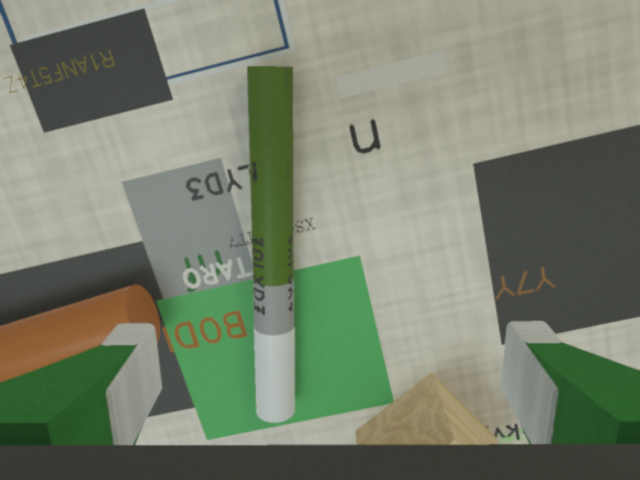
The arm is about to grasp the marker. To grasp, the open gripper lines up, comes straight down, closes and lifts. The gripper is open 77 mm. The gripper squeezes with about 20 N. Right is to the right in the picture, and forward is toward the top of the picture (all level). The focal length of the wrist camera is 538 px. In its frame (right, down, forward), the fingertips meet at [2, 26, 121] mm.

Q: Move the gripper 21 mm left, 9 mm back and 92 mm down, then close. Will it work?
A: Yes.
